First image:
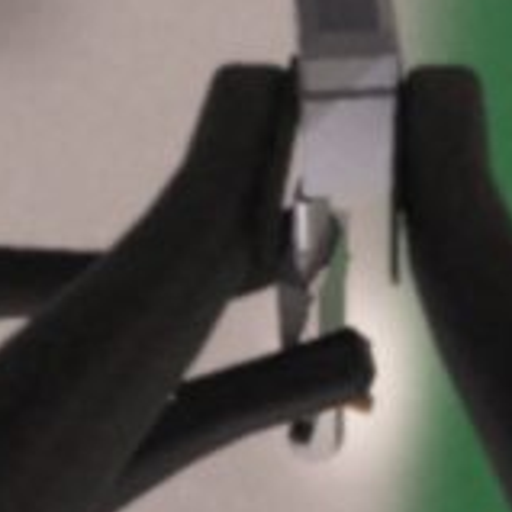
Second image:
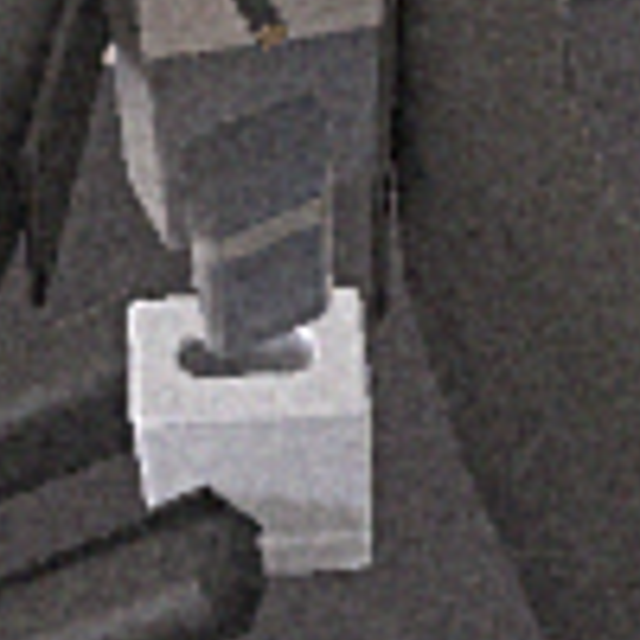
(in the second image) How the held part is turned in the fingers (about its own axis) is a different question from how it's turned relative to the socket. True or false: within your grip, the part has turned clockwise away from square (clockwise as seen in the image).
False

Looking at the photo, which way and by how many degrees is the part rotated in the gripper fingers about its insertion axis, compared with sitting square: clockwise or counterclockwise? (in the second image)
counterclockwise, 30°

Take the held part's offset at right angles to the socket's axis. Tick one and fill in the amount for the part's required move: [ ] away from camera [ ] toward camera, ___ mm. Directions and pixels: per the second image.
Away from camera, 2.9 mm

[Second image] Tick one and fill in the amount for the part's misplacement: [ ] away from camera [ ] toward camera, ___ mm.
Toward camera, 2.9 mm

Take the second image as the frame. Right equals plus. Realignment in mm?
-1.3 mm

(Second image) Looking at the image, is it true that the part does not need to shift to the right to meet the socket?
Yes

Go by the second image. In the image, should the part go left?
Yes

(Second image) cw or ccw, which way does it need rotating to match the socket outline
cw

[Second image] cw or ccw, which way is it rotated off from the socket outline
ccw
